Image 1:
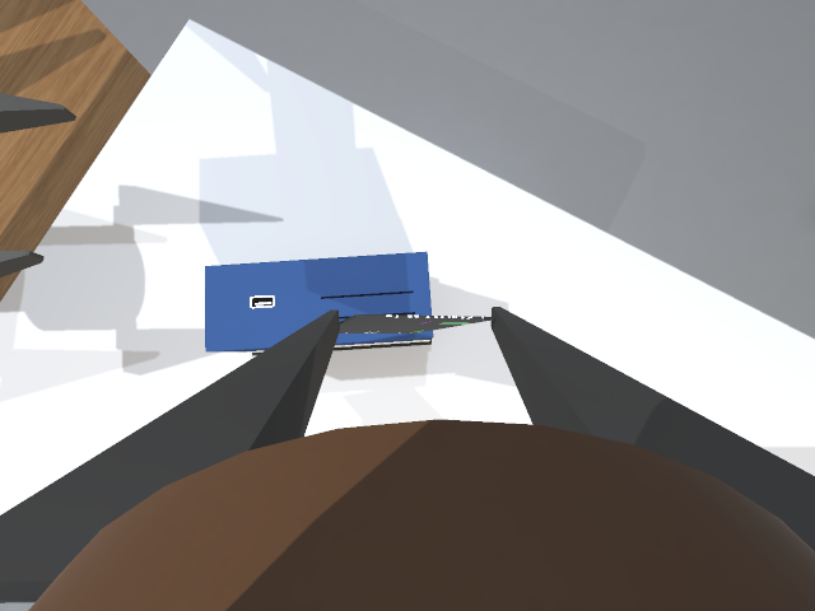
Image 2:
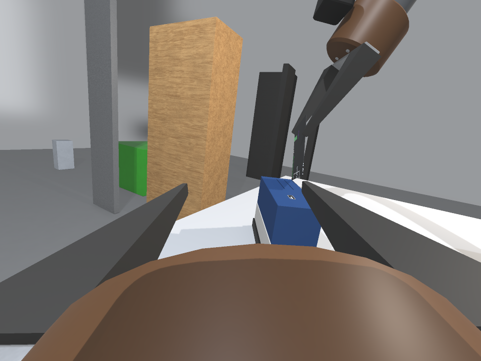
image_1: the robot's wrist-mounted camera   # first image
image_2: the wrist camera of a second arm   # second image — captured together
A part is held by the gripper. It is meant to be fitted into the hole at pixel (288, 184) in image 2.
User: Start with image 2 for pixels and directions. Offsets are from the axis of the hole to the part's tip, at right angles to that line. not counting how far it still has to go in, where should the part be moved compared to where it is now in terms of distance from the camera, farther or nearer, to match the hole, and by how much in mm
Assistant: nearer, 3.1 mm
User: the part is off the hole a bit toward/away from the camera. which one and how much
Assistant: away, 3.1 mm
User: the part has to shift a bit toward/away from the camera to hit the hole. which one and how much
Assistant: toward, 3.1 mm
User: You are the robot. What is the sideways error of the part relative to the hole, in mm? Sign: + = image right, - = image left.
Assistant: +9.9 mm
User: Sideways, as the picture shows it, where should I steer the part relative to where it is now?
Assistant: Further left
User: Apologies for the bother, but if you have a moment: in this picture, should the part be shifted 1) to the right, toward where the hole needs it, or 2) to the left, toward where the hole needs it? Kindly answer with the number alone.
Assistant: 2
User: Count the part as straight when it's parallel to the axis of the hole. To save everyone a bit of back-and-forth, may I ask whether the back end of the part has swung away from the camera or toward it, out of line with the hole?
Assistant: Away
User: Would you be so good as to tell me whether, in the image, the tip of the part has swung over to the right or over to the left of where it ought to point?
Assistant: It has swung 6° over to the right.
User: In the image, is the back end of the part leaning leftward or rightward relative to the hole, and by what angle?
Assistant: Leftward, 6°
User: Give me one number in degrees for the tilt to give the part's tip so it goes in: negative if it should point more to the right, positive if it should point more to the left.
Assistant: +6°
